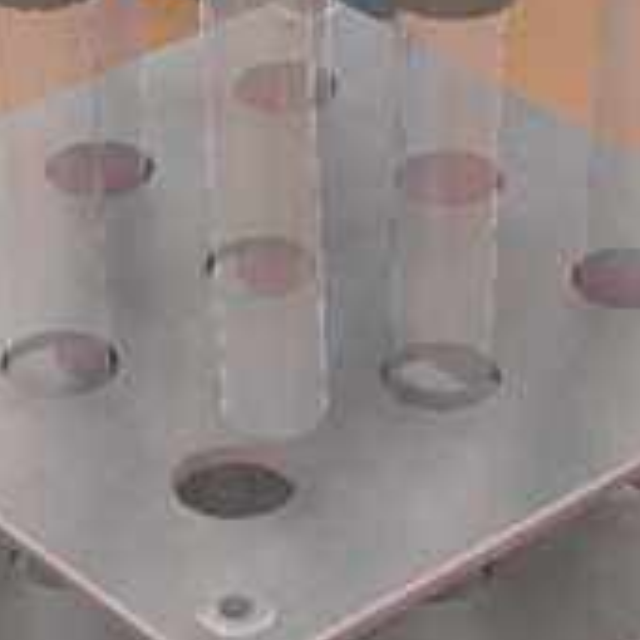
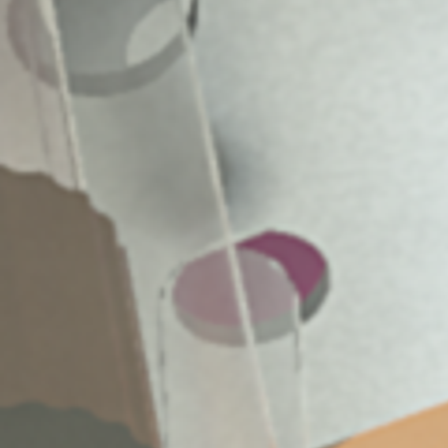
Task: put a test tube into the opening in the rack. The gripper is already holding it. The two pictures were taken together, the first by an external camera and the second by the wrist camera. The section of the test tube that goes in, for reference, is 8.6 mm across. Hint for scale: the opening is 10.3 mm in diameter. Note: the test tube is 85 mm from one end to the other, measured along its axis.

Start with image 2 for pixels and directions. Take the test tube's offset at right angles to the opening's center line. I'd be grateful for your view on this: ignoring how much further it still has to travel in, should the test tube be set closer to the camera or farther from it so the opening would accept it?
farther
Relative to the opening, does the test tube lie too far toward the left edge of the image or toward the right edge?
It lies too far toward the left edge.
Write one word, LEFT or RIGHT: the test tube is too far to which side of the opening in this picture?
LEFT
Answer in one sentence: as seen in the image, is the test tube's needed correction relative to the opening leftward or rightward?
Its needed correction is rightward.
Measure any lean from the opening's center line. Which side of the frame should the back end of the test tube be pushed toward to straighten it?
Right
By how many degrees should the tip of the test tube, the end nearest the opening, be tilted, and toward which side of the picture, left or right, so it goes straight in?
6° to the left
